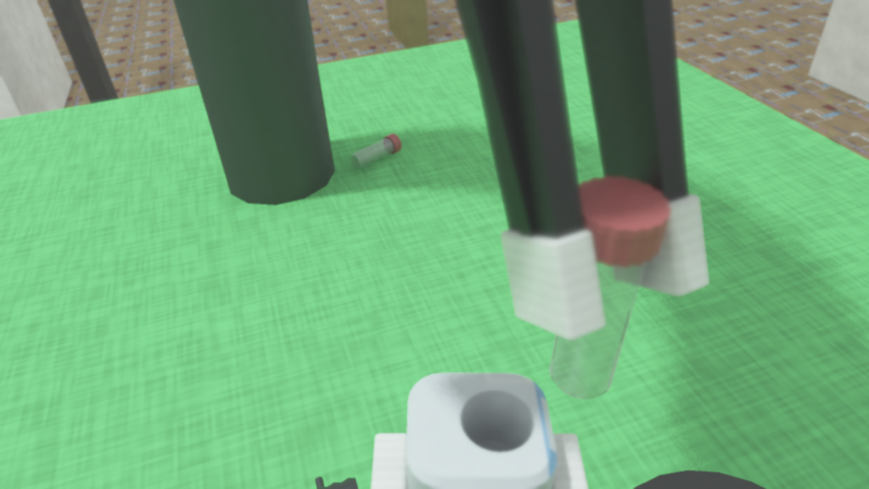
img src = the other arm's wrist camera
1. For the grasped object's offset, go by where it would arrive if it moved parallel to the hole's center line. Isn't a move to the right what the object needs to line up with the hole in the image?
No
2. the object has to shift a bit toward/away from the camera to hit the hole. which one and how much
toward, 6.5 mm
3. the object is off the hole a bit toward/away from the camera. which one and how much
away, 6.5 mm
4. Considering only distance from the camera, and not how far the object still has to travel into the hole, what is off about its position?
It is too far from the camera
